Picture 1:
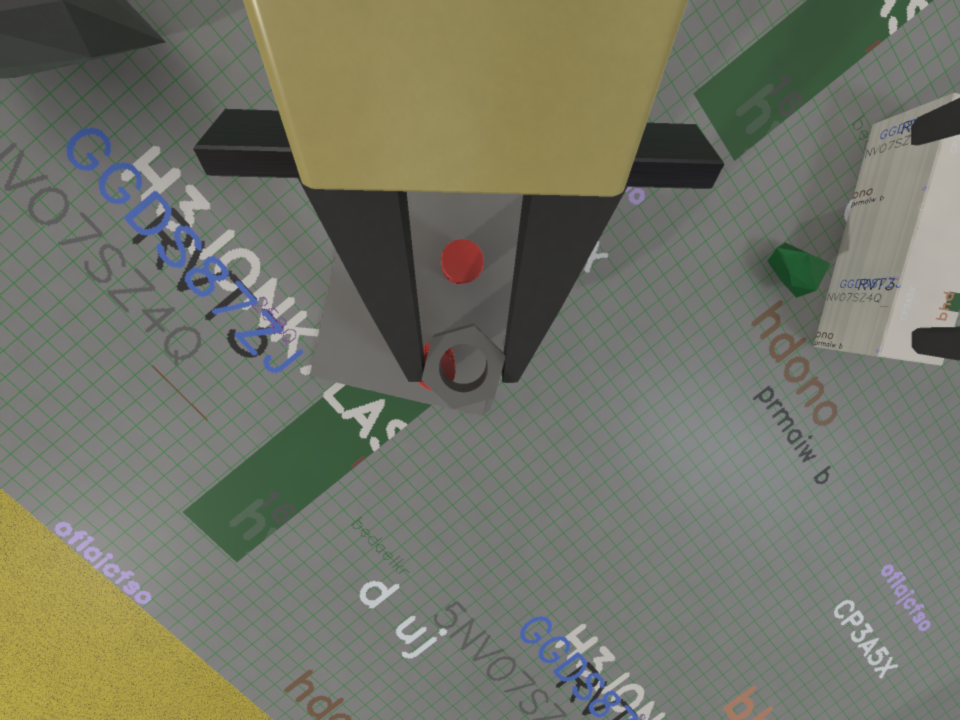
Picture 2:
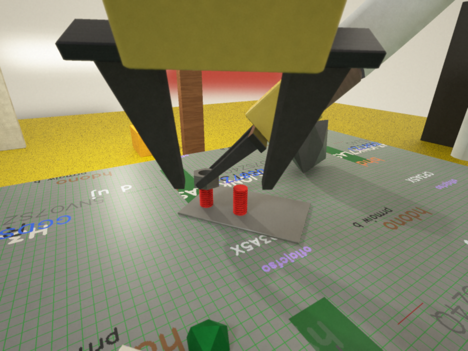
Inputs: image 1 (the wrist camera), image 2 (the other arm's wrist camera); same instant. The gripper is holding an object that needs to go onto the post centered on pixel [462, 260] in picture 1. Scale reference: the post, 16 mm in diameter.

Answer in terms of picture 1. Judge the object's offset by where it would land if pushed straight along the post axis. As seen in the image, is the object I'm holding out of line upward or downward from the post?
downward
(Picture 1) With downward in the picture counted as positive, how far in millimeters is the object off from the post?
+36.6 mm
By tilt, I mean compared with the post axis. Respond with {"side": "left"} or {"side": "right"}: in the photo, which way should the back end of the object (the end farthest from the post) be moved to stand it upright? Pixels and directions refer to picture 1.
{"side": "right"}
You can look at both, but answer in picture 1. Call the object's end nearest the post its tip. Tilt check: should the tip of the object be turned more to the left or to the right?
left
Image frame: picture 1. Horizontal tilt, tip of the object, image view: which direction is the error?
Right
